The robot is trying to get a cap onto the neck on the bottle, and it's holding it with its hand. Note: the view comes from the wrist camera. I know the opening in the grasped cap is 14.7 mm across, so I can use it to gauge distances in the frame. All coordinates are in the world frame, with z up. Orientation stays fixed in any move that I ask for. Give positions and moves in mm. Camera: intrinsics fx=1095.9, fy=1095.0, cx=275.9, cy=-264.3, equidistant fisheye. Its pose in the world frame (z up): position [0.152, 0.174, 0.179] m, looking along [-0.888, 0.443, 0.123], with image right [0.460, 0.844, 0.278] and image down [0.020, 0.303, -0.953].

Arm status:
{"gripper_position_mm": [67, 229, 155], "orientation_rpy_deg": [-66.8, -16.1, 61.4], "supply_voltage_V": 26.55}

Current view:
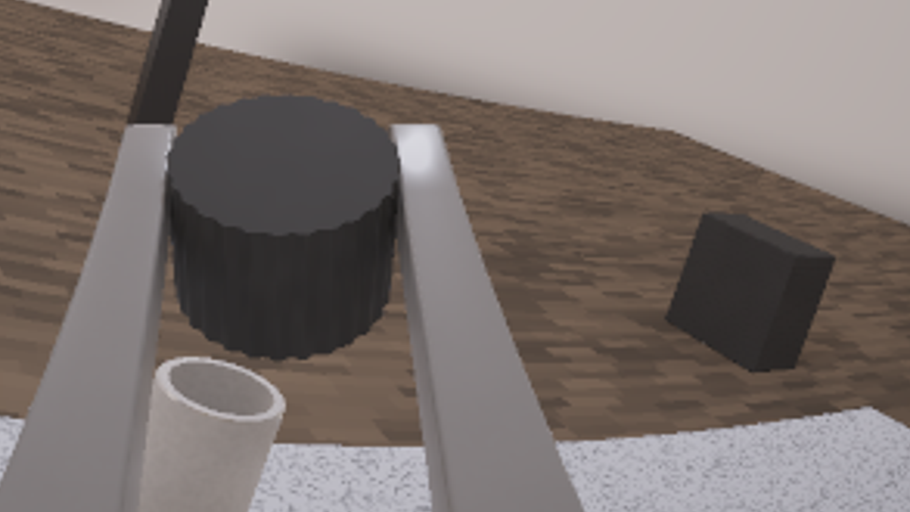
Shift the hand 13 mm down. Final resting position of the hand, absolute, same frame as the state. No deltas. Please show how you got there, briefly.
Now at [67, 229, 155]
Move by [0, 0, -13]
x: 67 + 0 = 67
y: 229 + 0 = 229
z: 155 - 13 = 142
Answer: [67, 229, 142]
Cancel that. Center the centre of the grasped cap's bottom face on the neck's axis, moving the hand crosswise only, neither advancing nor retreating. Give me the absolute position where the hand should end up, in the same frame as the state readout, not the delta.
[64, 228, 155]
